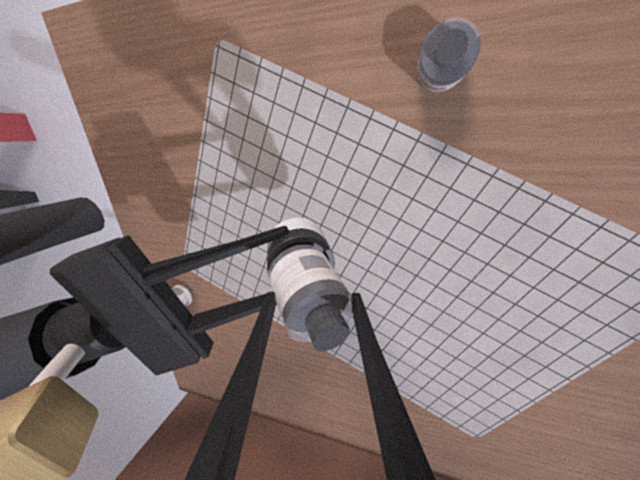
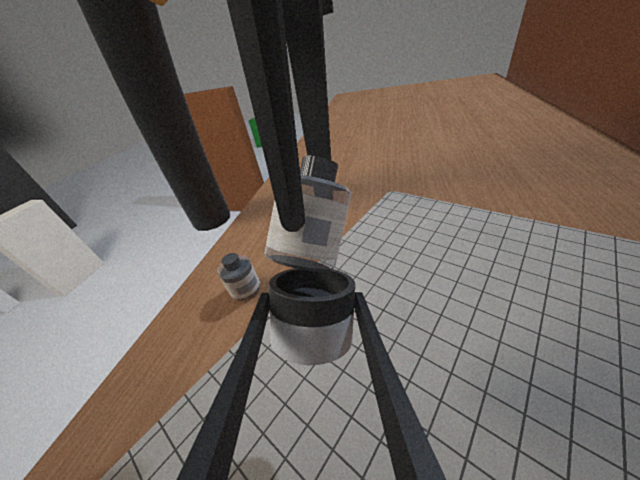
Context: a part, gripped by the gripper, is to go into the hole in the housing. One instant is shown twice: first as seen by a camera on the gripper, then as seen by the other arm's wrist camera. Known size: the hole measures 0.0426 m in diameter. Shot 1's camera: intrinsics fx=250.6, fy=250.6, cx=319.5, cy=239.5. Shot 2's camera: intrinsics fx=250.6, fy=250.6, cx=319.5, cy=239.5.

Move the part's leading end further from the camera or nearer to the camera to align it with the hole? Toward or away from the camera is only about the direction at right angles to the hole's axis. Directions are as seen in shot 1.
Further

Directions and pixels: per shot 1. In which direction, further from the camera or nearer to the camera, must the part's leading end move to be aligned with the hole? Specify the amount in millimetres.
Further, 7.0 mm

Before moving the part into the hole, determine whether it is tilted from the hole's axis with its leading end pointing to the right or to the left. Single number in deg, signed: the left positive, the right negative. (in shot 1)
11

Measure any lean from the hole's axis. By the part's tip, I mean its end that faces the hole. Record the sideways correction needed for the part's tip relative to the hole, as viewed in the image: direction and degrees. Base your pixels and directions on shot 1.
Right, 11°

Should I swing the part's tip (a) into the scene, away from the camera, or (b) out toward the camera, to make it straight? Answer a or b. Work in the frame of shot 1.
a

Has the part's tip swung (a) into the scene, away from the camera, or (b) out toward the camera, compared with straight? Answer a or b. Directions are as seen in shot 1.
b

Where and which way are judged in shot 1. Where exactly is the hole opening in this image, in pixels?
[301, 267]

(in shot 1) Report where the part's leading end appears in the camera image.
[297, 268]

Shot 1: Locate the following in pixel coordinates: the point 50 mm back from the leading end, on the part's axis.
[326, 325]

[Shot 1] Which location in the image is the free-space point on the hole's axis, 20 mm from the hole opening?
[305, 283]

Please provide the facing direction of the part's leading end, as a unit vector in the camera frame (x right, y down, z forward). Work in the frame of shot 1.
[-0.37, -0.52, 0.77]

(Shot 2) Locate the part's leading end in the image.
[299, 262]

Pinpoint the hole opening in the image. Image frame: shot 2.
[312, 280]

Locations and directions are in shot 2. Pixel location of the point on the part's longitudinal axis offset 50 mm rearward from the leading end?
[317, 175]

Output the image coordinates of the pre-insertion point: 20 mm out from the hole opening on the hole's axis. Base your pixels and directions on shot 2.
[313, 247]

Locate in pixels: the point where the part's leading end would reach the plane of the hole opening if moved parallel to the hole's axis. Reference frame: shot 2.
[299, 281]

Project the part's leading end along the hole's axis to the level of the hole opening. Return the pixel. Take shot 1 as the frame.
[296, 260]
